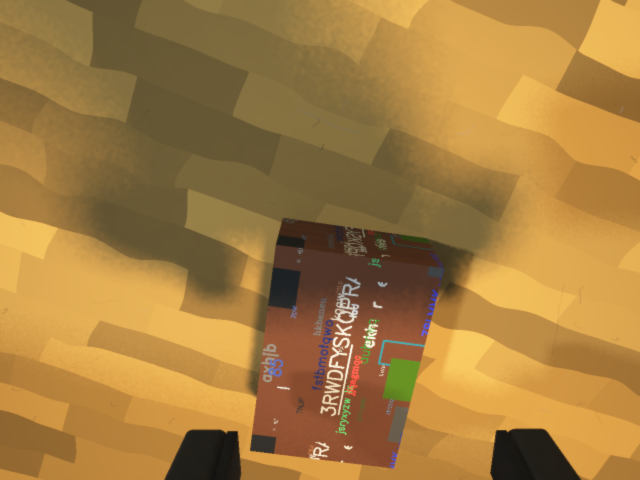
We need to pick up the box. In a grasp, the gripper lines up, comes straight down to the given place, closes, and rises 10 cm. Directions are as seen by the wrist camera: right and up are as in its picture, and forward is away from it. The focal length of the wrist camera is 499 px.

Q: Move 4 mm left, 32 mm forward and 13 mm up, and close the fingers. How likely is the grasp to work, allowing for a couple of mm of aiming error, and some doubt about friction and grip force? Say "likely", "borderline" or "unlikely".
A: borderline
